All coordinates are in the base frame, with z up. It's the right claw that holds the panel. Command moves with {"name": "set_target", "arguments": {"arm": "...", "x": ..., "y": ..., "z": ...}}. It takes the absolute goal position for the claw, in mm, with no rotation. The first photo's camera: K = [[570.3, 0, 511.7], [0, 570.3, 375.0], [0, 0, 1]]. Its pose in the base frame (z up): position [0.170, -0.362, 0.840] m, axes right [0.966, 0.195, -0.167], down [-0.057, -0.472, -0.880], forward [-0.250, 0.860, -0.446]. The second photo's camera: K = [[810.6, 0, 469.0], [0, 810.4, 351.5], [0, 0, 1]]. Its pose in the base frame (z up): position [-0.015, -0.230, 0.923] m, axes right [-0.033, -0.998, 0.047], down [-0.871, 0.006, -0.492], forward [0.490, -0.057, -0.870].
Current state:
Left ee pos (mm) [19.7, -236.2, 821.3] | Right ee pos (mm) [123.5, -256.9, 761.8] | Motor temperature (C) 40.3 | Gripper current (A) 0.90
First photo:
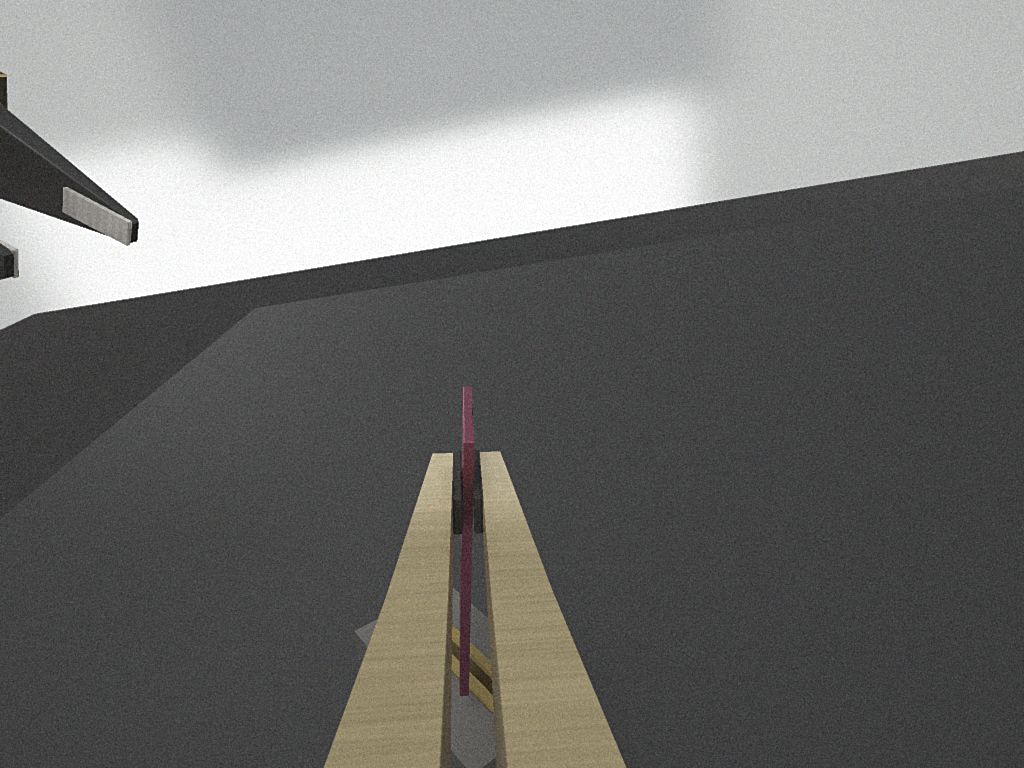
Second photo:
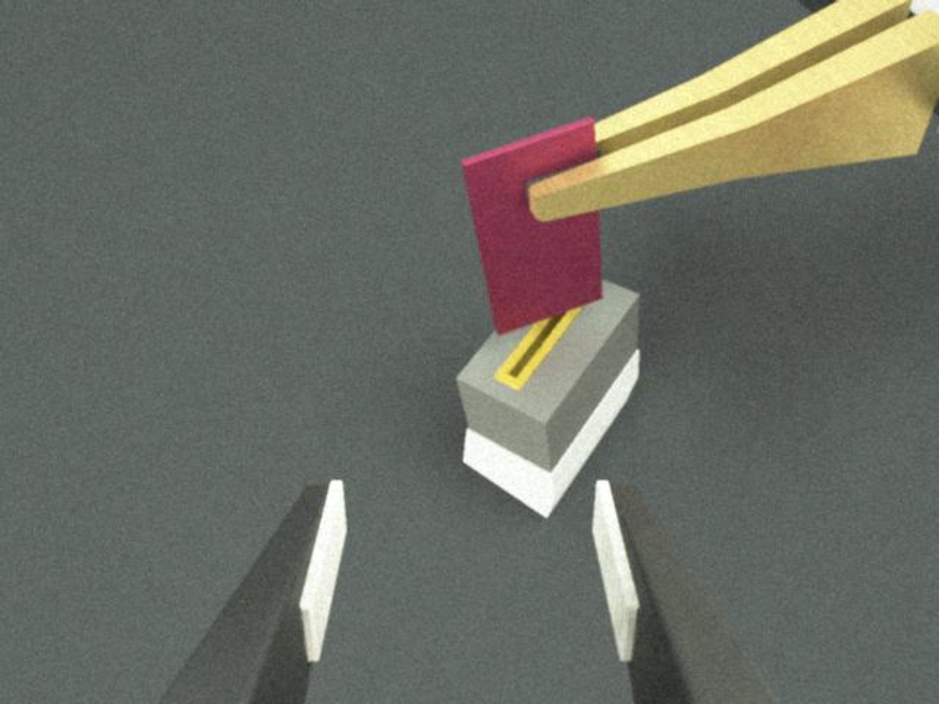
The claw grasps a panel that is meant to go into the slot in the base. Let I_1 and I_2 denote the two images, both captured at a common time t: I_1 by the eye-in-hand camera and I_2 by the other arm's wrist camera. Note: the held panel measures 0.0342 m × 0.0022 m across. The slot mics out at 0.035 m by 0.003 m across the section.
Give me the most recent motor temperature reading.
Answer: 40.3 C
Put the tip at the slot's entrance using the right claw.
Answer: {"name": "set_target", "arguments": {"arm": "right", "x": 120.2, "y": -255.4, "z": 755.8}}
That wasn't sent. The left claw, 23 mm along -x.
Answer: {"name": "set_target", "arguments": {"arm": "left", "x": -3.3, "y": -236.2, "z": 821.3}}
